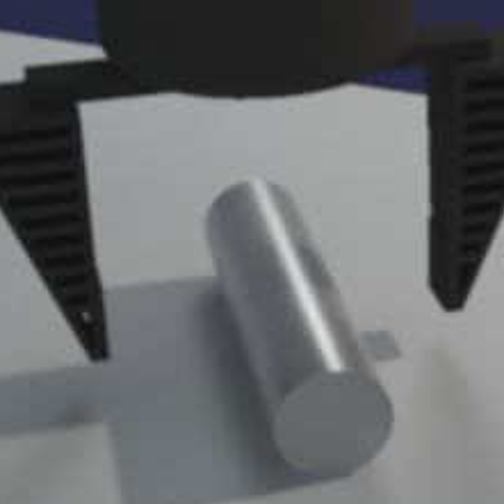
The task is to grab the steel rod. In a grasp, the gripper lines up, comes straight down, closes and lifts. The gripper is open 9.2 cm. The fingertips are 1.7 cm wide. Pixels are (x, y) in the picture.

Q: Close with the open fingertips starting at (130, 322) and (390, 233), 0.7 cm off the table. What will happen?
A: It swings in the fingers, since they grip too far from its center of mass.
